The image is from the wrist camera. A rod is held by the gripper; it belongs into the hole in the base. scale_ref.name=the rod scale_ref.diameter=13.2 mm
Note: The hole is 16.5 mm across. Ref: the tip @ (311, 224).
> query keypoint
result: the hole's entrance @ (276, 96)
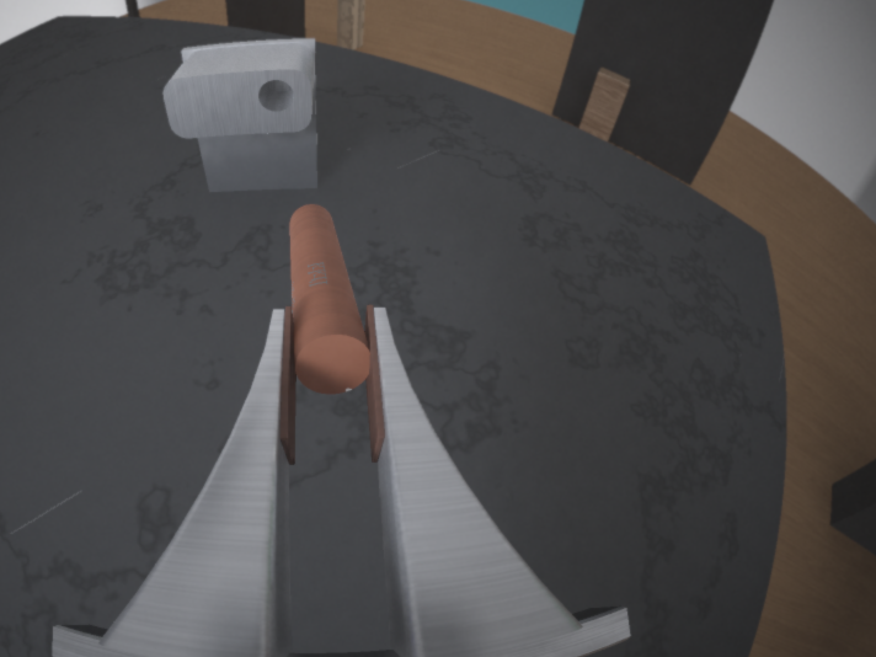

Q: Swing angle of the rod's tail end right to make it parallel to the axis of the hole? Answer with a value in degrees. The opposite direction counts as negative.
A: -1

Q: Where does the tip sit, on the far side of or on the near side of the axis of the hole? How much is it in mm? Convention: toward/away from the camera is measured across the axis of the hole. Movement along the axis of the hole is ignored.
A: far side, 1 mm

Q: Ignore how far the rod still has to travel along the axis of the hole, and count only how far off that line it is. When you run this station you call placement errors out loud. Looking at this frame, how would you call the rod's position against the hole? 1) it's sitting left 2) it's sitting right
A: 2

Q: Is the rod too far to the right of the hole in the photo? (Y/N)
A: Y

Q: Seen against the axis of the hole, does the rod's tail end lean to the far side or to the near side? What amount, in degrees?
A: near side, 21°
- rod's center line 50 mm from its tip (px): (325, 312)
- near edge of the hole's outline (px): (277, 80)
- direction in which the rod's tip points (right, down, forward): [-0.14, -0.50, 0.86]
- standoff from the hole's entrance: 87 mm
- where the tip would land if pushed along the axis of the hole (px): (316, 101)
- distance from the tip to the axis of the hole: 19 mm
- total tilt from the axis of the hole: 21°
